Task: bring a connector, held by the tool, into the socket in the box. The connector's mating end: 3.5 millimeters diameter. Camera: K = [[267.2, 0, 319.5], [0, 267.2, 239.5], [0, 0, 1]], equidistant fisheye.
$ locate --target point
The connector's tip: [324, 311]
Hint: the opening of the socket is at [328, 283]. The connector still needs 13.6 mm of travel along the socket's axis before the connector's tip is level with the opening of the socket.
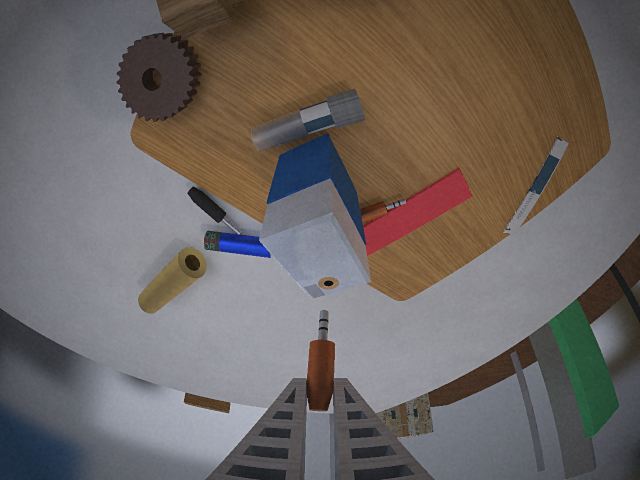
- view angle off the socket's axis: 53°
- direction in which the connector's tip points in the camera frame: [0.06, -0.74, 0.68]
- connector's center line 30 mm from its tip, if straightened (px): [325, 384]
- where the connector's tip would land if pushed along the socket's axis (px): [324, 283]
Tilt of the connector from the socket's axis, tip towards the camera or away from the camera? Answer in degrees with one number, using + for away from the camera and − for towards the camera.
-3
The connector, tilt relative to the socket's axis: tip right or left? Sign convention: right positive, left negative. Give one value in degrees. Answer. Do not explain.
3
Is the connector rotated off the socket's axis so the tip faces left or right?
right
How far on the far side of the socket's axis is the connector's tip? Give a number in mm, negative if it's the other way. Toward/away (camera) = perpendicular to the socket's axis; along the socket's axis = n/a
0
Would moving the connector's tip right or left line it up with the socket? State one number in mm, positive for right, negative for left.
2
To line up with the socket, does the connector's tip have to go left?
no
